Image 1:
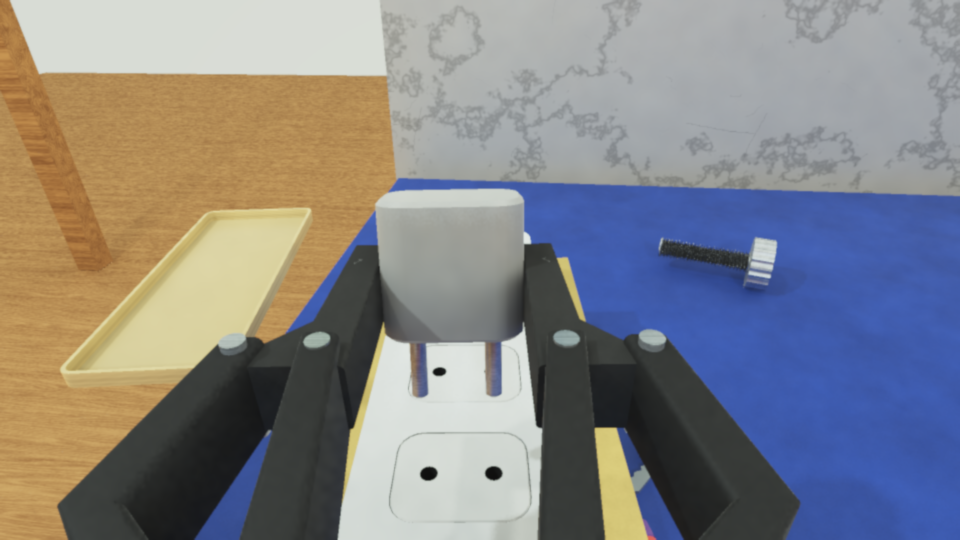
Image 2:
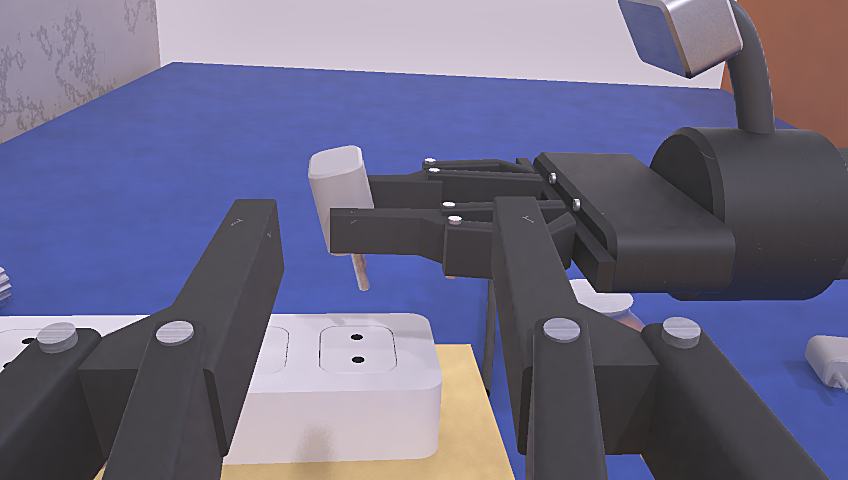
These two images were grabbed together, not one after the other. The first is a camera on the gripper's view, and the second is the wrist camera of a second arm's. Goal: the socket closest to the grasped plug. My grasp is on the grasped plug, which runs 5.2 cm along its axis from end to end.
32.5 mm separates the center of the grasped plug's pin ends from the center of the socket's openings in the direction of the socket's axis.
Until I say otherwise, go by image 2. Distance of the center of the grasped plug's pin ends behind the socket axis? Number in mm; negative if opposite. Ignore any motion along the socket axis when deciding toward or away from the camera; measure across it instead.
0
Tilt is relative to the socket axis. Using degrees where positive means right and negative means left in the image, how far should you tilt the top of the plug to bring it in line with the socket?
14°
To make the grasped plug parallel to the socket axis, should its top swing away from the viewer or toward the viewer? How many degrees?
away, 1°
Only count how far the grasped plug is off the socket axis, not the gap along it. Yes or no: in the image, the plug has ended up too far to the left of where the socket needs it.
No
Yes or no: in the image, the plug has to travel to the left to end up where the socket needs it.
Yes
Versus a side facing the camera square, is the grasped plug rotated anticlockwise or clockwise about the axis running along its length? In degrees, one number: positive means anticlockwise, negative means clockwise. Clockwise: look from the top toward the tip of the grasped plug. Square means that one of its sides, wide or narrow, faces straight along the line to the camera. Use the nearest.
-4
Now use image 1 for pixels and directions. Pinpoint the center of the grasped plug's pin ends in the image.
(457, 394)
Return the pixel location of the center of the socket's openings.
(461, 473)
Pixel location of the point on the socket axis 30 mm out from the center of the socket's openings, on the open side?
(457, 396)
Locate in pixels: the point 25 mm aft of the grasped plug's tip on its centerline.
(454, 303)
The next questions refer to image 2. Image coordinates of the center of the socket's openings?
(357, 348)
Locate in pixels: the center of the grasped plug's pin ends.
(364, 278)
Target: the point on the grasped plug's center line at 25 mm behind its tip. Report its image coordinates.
(350, 223)
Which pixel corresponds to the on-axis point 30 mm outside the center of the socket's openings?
(358, 284)
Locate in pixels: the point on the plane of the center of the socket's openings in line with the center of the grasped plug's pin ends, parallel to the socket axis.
(362, 348)
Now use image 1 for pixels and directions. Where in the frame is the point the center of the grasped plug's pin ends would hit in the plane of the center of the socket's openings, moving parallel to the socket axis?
(461, 479)
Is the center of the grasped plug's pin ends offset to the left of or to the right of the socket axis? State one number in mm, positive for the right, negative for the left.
0
